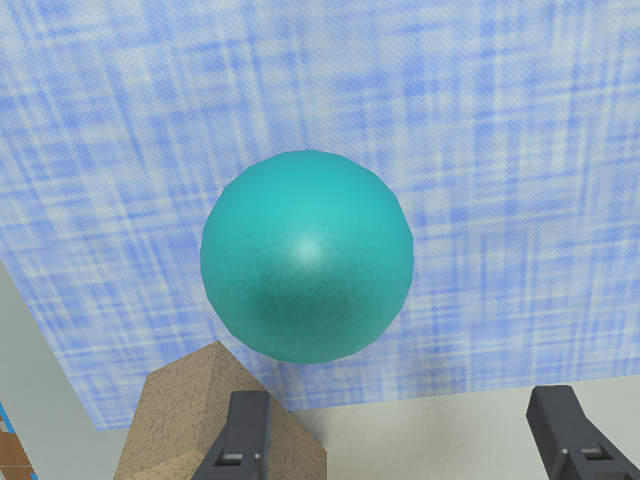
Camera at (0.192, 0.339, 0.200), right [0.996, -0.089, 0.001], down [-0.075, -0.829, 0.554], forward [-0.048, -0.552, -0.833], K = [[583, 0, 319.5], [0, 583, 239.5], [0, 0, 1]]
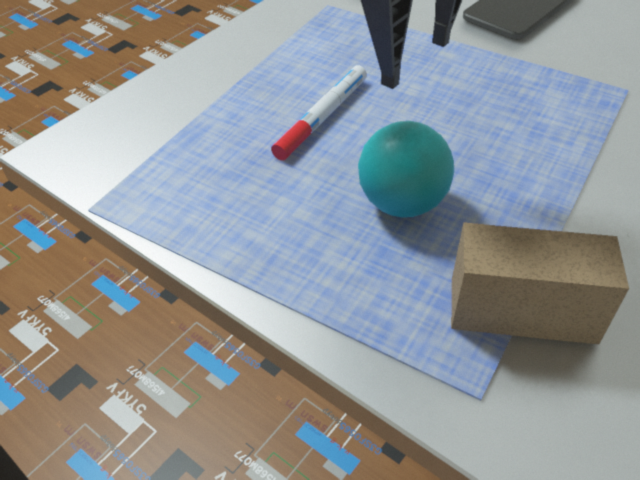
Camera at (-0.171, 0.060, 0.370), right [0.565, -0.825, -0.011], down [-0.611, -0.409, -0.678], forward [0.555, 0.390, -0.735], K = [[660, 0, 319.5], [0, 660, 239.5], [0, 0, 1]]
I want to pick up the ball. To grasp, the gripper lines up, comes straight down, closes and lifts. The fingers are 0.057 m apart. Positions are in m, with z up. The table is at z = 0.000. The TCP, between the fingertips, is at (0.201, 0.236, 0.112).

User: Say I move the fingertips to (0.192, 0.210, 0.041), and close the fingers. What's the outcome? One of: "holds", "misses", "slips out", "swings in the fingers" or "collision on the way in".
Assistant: collision on the way in

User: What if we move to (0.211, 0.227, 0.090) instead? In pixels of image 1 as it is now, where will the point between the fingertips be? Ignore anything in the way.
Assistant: (428, 358)

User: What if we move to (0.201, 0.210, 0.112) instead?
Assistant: (400, 474)

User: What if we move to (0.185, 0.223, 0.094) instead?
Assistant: (332, 385)

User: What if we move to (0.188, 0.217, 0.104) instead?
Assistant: (345, 430)
